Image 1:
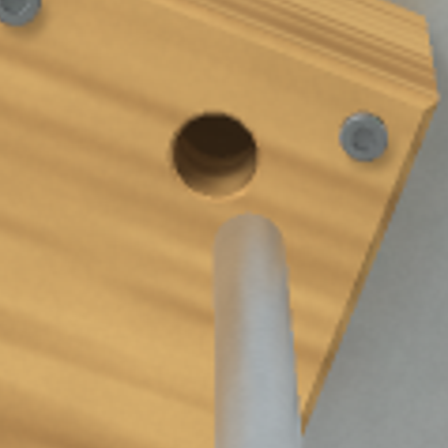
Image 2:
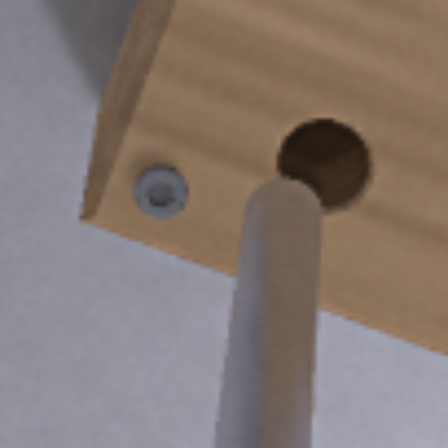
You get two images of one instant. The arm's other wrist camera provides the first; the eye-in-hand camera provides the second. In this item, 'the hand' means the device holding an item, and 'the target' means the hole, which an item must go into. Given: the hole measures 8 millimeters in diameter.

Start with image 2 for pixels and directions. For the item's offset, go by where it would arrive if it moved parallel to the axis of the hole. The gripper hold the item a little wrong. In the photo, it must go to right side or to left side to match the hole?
Right side
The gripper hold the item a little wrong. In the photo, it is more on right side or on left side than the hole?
Left side
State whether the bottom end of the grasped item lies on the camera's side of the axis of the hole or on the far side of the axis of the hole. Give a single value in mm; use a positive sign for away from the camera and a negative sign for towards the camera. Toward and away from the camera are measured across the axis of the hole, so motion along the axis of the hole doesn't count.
-2.4
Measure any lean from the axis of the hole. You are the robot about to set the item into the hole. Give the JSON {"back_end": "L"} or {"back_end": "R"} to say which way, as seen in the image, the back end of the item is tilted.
{"back_end": "L"}
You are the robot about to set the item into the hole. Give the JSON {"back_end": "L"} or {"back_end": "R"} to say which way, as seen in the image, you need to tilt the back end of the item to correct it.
{"back_end": "R"}
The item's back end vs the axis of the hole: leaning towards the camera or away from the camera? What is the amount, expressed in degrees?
0°
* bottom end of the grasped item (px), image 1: [249, 248]
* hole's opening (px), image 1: [215, 157]
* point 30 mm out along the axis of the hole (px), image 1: [203, 253]
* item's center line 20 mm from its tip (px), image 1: [252, 322]
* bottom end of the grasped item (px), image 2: [283, 216]
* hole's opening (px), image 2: [323, 165]
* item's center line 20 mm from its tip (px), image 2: [276, 300]
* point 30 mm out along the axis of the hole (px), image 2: [331, 278]
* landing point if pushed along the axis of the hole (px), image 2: [281, 139]
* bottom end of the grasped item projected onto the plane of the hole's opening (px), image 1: [254, 180]
